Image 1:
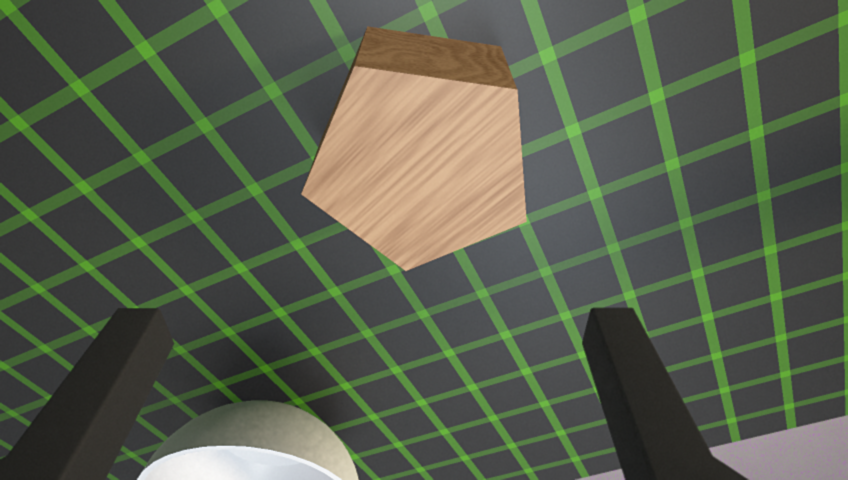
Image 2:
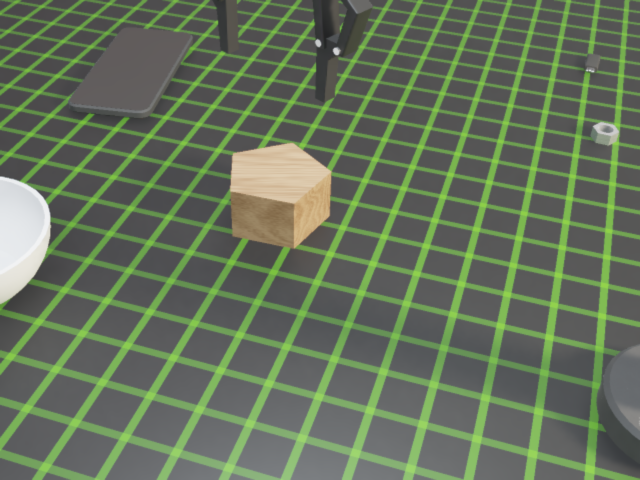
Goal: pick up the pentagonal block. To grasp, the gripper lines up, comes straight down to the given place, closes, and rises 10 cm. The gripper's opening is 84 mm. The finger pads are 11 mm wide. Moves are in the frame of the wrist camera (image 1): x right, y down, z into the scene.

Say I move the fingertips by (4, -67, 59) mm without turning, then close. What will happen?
It's held firmly, and lifts cleanly.

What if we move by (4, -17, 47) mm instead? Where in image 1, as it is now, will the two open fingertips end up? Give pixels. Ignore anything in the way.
(260, 240) and (549, 240)

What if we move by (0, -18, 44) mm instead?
(241, 238) and (538, 238)

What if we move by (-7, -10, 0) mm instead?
(134, 275) and (552, 274)

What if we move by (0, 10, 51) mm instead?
(250, 334) and (533, 334)

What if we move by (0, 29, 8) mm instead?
(186, 455) and (574, 455)

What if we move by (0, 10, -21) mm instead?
(105, 407) and (624, 407)
